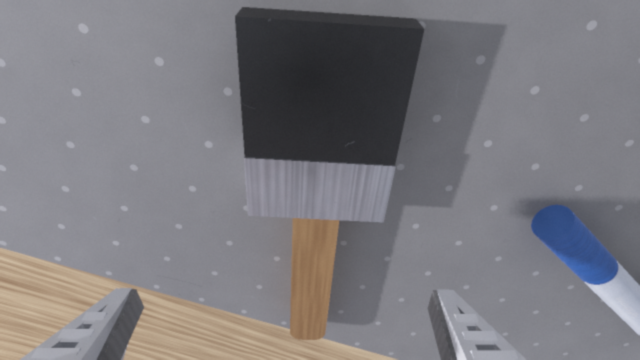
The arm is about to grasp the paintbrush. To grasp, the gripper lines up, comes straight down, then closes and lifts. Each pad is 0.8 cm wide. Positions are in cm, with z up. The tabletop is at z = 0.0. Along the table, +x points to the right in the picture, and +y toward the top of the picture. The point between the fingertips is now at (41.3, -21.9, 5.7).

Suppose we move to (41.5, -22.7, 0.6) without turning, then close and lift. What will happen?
It's held firmly, and lifts cleanly.
